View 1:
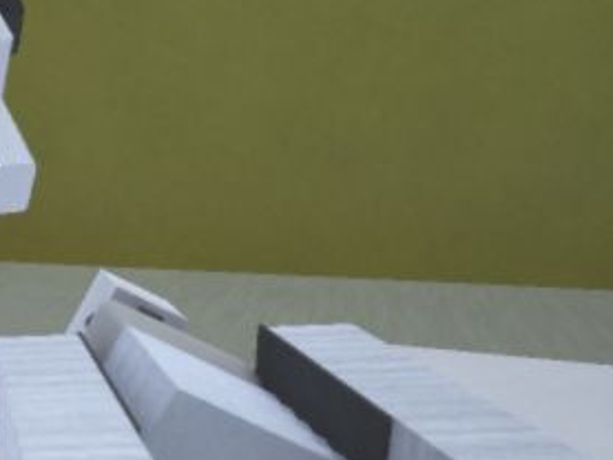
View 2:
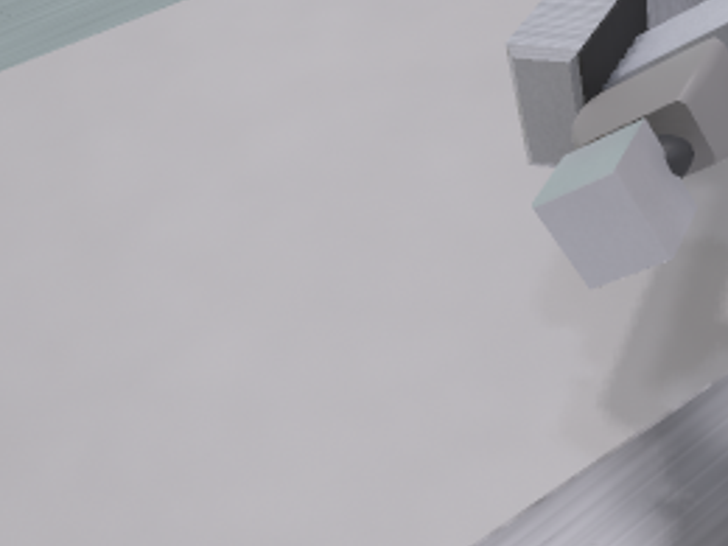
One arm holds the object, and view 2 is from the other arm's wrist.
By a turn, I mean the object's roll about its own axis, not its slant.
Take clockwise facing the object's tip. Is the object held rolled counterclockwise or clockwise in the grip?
counterclockwise
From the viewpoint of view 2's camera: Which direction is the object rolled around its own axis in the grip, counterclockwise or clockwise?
counterclockwise
